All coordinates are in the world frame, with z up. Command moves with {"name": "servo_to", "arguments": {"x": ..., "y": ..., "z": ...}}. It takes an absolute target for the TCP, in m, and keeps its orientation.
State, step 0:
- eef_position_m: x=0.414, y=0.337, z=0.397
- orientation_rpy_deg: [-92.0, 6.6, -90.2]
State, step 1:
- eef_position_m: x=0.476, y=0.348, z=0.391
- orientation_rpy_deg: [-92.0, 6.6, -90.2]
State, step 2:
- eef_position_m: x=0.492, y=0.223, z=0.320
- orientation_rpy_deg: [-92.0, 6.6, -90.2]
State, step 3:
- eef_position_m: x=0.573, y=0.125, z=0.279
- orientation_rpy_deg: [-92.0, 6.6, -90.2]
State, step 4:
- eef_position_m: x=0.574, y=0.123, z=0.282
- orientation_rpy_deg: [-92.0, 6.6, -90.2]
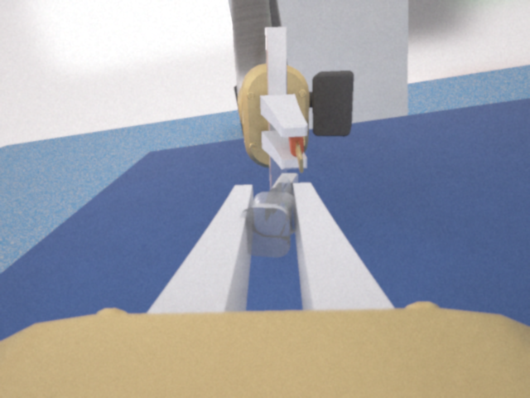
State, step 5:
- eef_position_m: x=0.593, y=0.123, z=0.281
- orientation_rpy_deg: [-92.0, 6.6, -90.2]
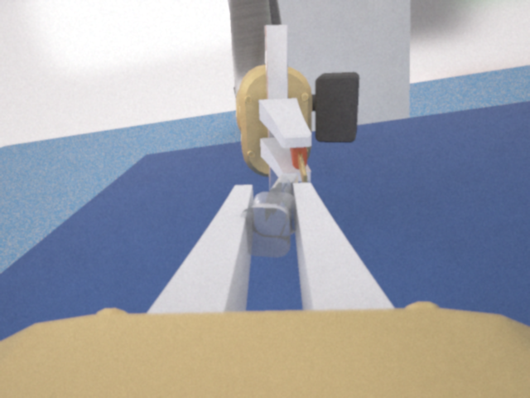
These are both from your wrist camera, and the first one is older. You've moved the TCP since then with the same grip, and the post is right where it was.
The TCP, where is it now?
x=0.593, y=0.123, z=0.281
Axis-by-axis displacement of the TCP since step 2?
x=0.101, y=-0.100, z=-0.039
